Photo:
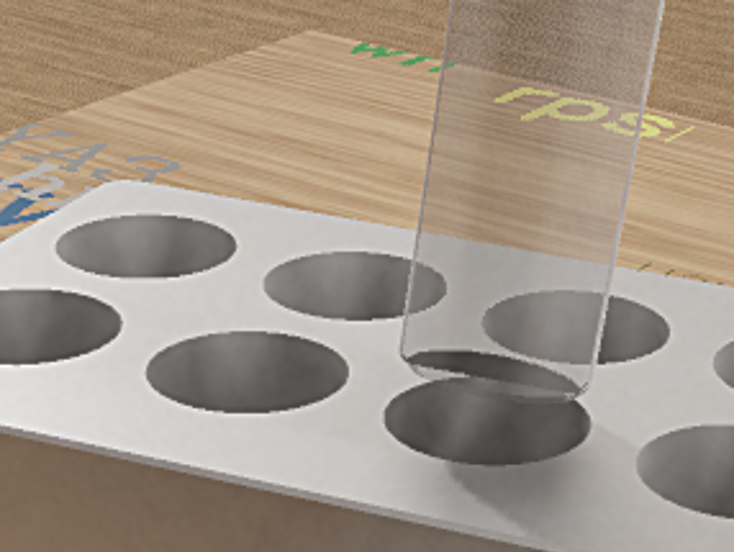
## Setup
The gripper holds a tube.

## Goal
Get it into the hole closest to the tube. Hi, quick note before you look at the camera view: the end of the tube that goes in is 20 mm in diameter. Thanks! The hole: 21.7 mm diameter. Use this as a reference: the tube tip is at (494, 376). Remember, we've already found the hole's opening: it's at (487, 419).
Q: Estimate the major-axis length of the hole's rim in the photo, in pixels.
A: 208 px

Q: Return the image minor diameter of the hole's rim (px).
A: 89 px

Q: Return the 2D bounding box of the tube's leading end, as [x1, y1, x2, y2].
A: [407, 349, 580, 403]

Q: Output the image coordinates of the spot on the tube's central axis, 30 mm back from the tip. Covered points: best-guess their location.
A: (545, 73)

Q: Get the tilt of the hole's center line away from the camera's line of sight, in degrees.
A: 65°

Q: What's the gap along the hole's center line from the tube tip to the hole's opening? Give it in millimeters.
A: 5.1 mm

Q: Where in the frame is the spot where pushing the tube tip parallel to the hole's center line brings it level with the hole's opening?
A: (492, 422)

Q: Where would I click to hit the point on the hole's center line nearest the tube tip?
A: (489, 372)

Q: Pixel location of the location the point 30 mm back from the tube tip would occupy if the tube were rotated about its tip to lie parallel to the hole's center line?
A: (504, 78)

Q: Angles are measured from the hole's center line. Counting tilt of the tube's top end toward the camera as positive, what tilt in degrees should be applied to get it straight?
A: 9°

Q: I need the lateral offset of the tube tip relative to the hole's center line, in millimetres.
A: 0.9 mm
